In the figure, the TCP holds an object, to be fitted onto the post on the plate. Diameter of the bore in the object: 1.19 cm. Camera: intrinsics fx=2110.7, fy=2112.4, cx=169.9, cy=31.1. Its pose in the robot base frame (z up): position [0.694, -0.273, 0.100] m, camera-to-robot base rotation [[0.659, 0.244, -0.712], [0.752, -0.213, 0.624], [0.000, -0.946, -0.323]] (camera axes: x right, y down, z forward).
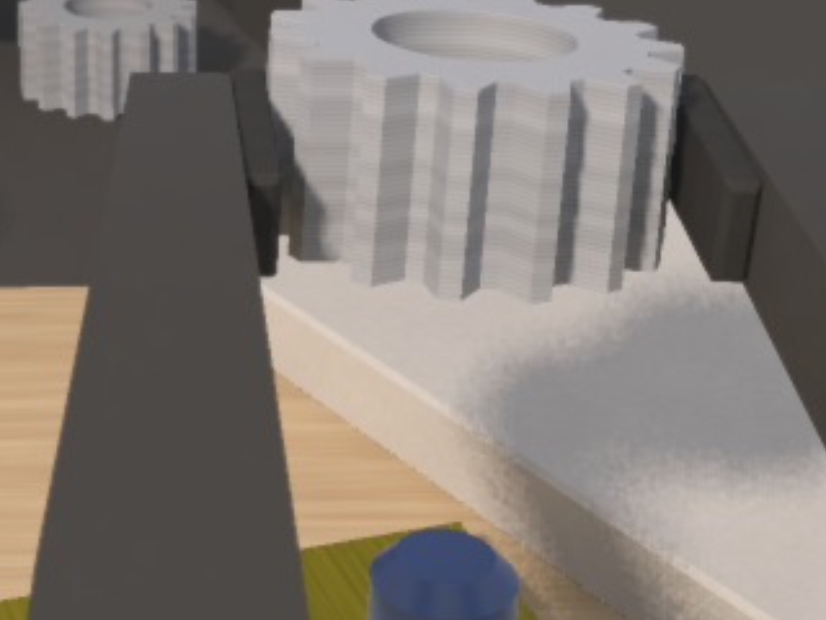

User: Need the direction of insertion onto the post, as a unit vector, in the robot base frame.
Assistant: [0.00, 0.00, -1.00]

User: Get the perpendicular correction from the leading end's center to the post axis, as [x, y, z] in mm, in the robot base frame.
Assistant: [0.8, -0.7, 0.0]

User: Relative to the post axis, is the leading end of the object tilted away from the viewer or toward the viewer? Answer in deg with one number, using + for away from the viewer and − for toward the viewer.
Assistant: -5

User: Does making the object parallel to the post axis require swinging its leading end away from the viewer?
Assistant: yes

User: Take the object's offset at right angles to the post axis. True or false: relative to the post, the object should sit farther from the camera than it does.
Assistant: False

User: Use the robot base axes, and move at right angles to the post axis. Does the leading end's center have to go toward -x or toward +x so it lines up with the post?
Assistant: +x

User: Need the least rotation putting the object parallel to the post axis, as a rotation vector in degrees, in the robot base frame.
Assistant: [5, 2, 0]

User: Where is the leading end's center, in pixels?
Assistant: (458, 227)

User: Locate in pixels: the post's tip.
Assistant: (444, 555)

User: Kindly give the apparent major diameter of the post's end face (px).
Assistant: 101 px

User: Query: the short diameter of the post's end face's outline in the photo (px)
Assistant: 55 px

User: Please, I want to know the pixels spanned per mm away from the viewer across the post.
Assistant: 8.9

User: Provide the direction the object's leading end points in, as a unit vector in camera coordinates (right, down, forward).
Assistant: [-0.04, 0.97, 0.25]

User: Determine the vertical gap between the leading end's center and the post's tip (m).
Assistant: 0.0217 m

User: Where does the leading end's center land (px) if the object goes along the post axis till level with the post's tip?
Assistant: (442, 546)

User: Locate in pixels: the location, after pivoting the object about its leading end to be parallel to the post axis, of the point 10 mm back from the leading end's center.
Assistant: (466, 68)
